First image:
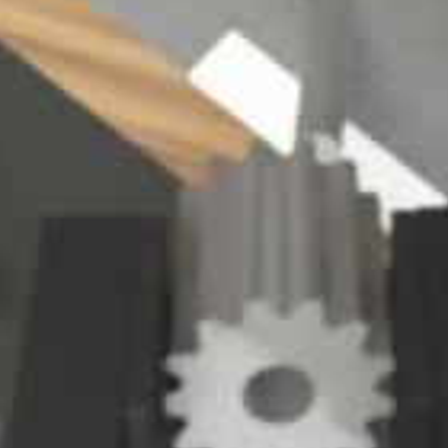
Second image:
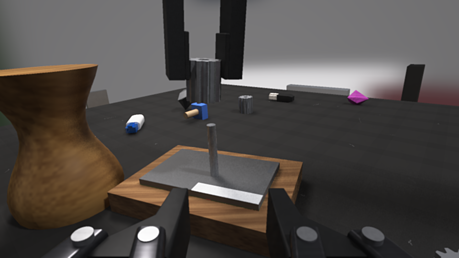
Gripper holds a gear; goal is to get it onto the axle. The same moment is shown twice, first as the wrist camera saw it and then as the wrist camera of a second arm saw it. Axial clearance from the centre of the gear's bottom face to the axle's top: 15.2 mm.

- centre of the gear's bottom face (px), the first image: [277, 224]
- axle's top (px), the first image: [316, 157]
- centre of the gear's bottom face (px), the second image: [203, 99]
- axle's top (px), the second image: [211, 124]
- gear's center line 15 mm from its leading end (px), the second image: [203, 73]
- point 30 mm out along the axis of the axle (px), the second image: [207, 74]
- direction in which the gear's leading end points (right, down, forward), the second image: [-0.04, 0.94, 0.35]
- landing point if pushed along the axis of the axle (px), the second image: [205, 124]
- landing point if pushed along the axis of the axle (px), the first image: [289, 136]

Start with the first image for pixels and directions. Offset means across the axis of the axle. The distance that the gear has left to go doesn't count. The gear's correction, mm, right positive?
3.0 mm

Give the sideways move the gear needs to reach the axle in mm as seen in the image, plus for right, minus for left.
+3.0 mm

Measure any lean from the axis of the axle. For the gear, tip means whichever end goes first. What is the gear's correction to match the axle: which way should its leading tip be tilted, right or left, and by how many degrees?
Right, 5 degrees

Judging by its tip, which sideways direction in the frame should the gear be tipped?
Right

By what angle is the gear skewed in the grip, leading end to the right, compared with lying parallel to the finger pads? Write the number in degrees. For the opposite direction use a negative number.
0

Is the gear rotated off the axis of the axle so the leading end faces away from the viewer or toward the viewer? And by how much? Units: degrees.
toward, 2°

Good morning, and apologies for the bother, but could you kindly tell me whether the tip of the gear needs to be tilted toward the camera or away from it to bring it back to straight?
Away

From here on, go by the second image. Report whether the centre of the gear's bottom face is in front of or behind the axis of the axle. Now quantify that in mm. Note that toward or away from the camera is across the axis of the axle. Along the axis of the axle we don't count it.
behind, 1.7 mm

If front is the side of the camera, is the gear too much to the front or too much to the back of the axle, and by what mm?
Too much to the back, 1.7 mm.

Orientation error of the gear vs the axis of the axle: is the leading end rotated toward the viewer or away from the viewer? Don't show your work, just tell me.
away

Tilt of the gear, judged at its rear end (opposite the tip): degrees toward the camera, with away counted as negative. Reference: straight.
2°
